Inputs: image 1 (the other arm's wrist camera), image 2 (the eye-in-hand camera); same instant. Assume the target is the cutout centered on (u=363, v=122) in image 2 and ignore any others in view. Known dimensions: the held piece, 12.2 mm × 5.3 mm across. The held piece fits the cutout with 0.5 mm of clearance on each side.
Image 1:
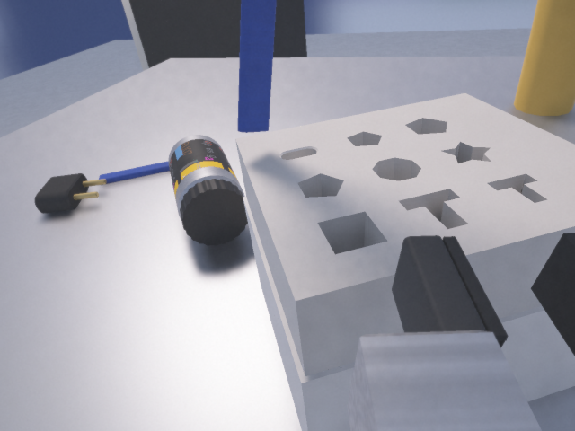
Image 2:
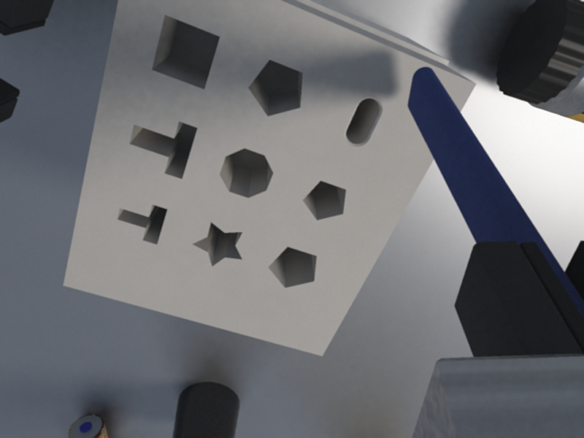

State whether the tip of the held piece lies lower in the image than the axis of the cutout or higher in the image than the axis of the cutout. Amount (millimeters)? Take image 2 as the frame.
10.7 mm higher

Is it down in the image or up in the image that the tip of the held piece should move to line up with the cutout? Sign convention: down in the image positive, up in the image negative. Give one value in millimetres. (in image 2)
+10.7

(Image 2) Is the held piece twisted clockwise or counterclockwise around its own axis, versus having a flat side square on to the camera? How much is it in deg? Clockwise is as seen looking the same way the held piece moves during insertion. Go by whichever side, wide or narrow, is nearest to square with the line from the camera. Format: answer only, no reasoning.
35 degrees clockwise

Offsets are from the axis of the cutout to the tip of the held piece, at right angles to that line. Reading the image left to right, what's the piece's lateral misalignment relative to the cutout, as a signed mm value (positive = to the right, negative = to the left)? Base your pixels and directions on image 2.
+12.0 mm

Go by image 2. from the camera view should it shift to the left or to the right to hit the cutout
to the left

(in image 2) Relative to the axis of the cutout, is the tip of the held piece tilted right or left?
left

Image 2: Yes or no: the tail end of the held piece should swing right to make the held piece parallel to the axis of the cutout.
no

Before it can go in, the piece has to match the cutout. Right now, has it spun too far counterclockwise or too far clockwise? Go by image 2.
counterclockwise

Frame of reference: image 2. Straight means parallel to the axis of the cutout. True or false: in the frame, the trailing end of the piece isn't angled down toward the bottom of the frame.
False

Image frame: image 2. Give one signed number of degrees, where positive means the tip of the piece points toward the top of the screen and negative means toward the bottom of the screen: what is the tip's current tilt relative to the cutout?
15
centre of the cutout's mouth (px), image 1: (298, 152)
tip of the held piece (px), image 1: (253, 130)
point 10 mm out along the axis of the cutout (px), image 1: (296, 127)
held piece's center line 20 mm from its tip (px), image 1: (255, 71)
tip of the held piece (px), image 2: (420, 90)
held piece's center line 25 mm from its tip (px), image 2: (454, 149)
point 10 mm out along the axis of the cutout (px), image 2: (369, 134)
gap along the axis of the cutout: 8.8 mm
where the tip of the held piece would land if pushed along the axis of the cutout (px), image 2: (411, 82)
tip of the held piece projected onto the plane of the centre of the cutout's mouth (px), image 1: (256, 152)

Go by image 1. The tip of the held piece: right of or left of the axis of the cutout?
left

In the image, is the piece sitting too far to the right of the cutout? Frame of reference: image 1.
No
